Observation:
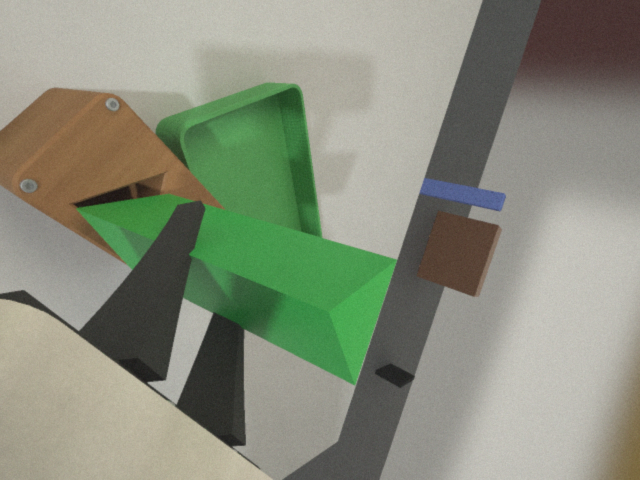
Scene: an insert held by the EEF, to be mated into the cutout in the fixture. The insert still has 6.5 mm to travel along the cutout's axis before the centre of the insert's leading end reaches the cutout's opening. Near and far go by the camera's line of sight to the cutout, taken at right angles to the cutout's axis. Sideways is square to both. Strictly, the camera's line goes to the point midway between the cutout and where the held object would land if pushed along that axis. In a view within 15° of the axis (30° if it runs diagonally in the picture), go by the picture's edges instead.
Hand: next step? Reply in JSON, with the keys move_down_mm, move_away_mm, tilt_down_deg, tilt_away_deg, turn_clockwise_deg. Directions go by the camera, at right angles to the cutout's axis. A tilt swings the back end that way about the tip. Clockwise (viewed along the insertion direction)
{"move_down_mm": -6.0, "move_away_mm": 1.0, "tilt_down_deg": 3, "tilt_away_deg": -3, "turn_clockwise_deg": -13}

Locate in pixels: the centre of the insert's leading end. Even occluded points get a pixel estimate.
[130, 226]

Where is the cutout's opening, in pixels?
[132, 212]

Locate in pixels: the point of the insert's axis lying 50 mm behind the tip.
[204, 255]

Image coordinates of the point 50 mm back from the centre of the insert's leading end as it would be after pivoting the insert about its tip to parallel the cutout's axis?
[195, 260]

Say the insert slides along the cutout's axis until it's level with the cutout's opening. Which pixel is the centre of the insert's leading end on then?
[123, 222]

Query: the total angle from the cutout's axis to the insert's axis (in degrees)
5 deg
